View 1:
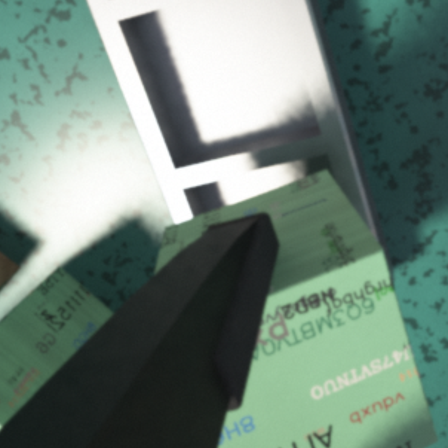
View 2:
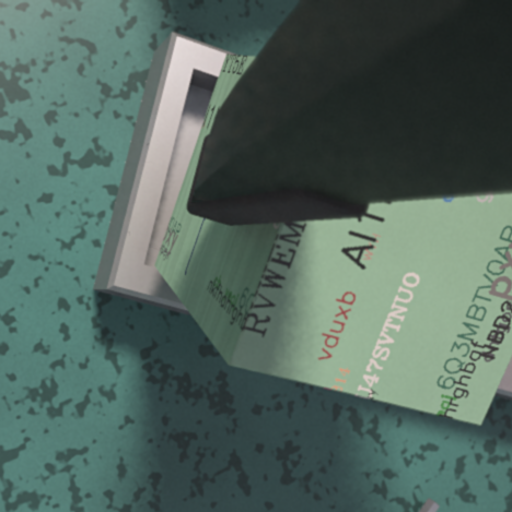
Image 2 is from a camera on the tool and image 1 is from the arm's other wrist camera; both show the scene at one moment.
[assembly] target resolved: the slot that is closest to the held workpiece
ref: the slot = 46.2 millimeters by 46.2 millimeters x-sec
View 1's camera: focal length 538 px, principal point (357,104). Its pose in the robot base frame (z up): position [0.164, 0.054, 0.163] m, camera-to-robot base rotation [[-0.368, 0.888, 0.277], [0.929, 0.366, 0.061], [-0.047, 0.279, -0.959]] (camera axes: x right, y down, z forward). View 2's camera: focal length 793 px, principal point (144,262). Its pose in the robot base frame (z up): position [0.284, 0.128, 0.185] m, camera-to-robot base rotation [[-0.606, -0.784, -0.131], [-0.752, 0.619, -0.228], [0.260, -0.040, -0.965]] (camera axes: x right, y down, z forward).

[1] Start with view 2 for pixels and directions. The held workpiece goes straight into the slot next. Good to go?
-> No. Swing the held workpiece's rear end 16 degrees toward the top of the picture and 9 degrees to the far side, pivoting on its leading end. Move the held workpiece 1 mm toward the top of the picture and 2 mm to the far side. Then guide it straight in.

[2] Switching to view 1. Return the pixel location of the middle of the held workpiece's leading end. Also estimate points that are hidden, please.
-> (273,269)

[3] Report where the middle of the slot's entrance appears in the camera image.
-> (276,238)

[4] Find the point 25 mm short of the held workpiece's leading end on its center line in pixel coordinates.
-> (284,317)

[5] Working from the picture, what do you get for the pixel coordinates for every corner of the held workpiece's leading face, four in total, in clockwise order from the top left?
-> (165,226), (326,169), (368,306), (220,367)

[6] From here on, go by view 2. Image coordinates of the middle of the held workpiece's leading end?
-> (286,193)

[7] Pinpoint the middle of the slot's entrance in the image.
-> (261,193)

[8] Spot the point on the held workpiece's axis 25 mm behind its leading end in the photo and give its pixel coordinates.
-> (337,219)

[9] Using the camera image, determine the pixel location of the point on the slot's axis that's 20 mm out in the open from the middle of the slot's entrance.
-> (301,182)

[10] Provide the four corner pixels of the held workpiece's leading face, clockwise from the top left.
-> (225,53), (417,122), (340,315), (154,265)

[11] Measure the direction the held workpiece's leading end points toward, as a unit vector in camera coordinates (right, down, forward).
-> [-0.20, -0.27, 0.94]

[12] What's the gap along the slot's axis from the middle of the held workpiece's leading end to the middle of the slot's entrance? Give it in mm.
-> 16 mm

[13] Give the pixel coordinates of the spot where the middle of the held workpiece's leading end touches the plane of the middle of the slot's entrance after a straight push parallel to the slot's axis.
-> (256,201)

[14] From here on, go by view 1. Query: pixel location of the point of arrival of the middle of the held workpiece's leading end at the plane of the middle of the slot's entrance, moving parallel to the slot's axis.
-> (283,239)

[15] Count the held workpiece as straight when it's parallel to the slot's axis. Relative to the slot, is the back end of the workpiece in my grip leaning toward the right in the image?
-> Yes

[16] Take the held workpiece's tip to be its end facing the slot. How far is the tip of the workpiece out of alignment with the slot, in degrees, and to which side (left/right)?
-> 14 degrees, left
